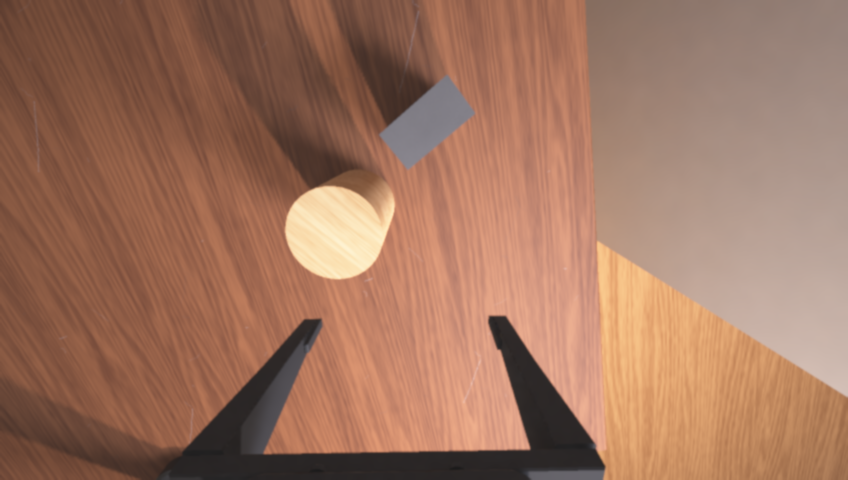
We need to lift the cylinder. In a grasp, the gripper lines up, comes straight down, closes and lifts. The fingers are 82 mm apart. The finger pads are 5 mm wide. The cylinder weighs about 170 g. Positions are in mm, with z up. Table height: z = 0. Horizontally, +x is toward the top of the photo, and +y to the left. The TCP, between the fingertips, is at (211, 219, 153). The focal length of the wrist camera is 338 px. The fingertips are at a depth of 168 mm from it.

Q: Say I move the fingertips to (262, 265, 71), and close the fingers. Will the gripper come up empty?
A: Yes.

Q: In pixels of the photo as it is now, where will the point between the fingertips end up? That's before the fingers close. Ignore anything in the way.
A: (342, 190)
